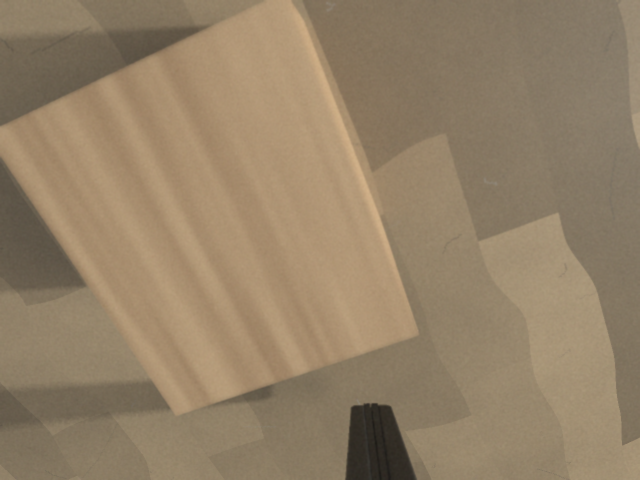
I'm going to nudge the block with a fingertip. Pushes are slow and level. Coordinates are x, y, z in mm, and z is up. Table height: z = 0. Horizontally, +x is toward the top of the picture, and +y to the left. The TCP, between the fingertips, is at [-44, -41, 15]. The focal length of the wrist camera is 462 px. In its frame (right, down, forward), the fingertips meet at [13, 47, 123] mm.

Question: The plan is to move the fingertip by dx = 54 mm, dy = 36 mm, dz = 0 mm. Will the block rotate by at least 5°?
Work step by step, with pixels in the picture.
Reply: The push goes from [370, 415] to [218, 221].
In the picture, it goes mostly up.
The center of mass is at [248, 191]. Projected to the push's height, it's at [256, 176].
The push's line passes left of the center of mass.
Pushing up, left of the center of mass, turns it clockwise.
Answer: Yes
